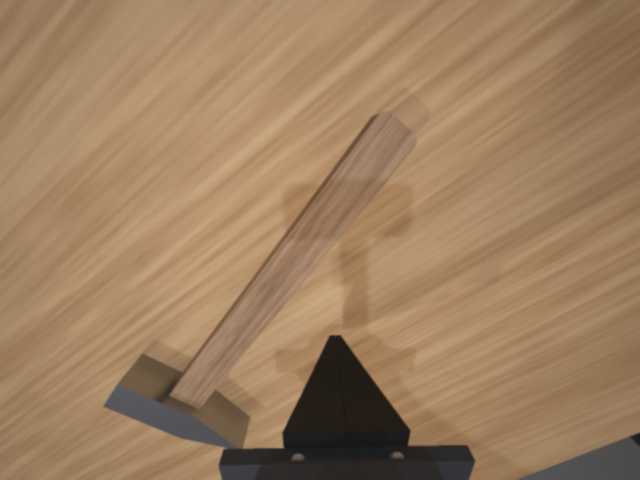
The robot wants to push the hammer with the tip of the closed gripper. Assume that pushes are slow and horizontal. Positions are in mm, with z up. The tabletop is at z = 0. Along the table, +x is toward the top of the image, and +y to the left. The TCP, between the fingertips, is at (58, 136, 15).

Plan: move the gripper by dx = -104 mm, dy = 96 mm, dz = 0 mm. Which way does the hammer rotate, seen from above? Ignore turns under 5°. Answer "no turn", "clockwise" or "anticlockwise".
clockwise
